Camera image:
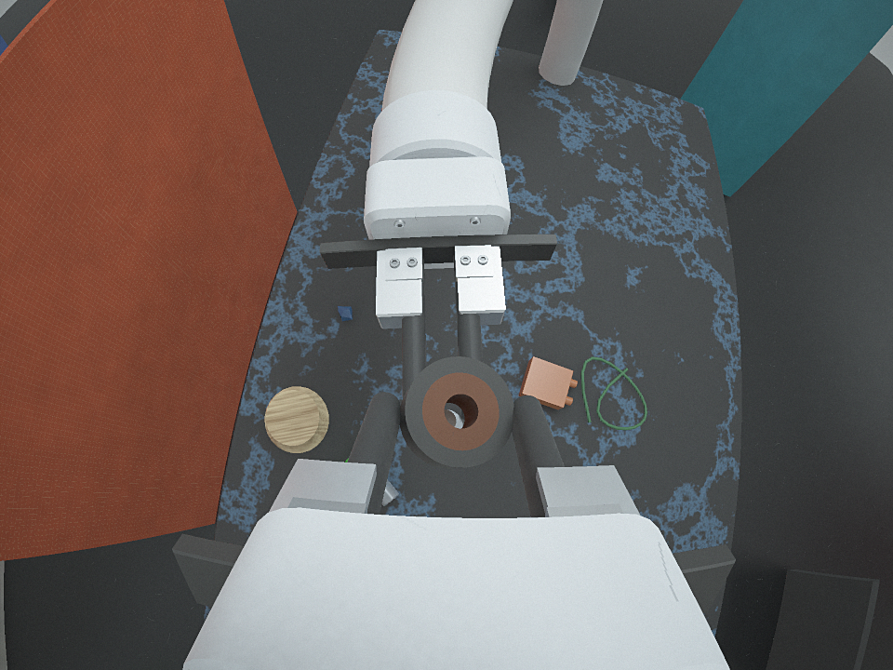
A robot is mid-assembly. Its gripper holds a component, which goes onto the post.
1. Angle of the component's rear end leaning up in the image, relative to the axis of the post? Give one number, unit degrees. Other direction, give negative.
1

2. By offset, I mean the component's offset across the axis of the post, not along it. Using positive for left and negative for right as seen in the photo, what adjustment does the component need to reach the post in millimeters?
+1.8 mm

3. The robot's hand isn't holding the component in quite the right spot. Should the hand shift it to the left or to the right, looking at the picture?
It should shift it to the left.

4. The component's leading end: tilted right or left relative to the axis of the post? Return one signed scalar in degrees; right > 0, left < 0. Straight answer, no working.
-12

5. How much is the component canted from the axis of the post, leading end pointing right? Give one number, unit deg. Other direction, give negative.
-12
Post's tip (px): [444, 420]
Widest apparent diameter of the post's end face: 23 px
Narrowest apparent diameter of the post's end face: 23 px
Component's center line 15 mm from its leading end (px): [459, 412]
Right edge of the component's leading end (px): [497, 419]
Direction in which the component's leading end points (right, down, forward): [-0.21, 0.31, 0.93]

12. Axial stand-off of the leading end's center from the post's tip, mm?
Hard to tell when looking along the axis: about 1 to 19 mm. A side view would help.
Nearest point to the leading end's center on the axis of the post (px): [444, 419]
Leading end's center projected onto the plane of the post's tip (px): [449, 419]
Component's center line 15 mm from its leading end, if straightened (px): [449, 412]
